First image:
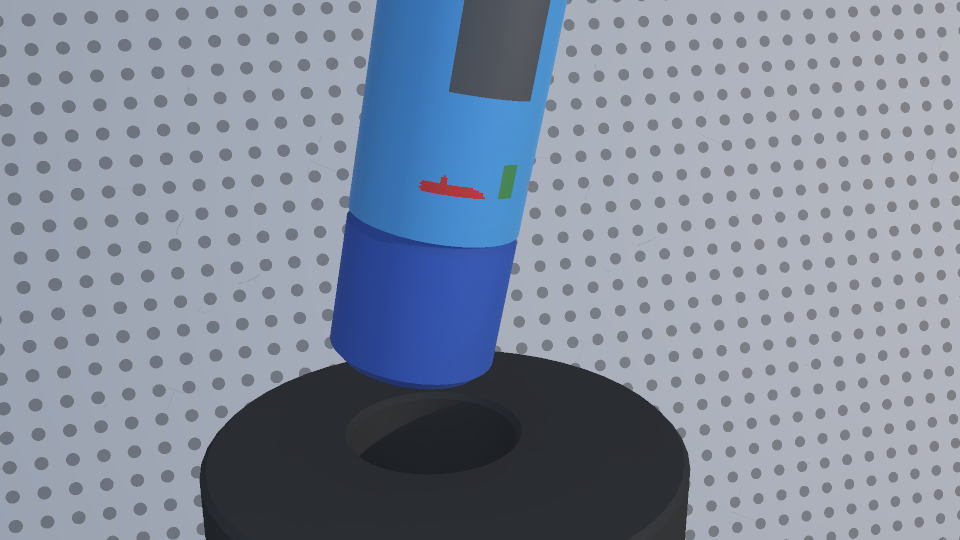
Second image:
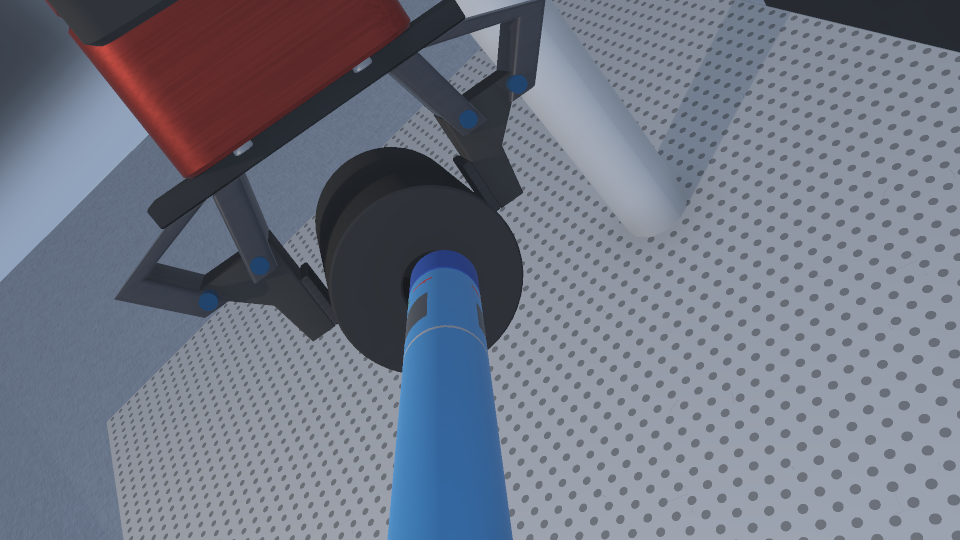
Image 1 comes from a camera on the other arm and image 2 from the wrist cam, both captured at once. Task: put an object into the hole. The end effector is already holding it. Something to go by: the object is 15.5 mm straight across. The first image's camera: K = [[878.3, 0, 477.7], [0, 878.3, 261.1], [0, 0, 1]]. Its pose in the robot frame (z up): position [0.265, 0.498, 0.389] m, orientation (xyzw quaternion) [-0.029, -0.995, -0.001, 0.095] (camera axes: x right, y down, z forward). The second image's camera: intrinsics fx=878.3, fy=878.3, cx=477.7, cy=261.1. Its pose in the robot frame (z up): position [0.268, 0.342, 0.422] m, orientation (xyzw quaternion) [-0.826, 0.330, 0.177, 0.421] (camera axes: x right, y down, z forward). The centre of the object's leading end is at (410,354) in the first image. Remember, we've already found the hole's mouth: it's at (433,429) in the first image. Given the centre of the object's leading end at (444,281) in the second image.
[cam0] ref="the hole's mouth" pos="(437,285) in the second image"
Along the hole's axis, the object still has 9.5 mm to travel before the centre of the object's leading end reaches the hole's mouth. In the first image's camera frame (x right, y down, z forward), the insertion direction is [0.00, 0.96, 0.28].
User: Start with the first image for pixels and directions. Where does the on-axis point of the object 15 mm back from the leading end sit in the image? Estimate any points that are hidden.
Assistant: (436,203)
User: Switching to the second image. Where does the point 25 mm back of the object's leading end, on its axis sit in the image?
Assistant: (445,322)
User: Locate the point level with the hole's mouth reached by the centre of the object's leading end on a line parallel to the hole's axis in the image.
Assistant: (436,270)
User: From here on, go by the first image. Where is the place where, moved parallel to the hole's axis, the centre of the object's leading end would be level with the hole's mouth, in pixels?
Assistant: (412,445)
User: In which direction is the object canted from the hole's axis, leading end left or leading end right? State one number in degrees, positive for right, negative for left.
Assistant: -10
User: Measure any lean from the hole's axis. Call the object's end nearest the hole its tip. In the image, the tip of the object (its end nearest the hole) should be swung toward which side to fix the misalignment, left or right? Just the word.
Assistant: right
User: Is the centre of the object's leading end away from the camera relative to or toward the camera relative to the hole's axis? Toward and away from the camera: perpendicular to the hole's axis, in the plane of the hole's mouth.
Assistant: toward
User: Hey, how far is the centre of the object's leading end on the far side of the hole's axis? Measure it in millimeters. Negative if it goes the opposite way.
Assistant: -3.2
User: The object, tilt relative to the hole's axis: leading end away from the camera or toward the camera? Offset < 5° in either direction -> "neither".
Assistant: neither
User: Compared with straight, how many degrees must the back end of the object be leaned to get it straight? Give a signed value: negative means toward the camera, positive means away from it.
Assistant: +3°
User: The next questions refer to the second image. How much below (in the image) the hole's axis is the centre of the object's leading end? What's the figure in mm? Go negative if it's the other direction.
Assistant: -3.9
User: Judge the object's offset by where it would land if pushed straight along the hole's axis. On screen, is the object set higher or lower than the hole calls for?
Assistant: higher
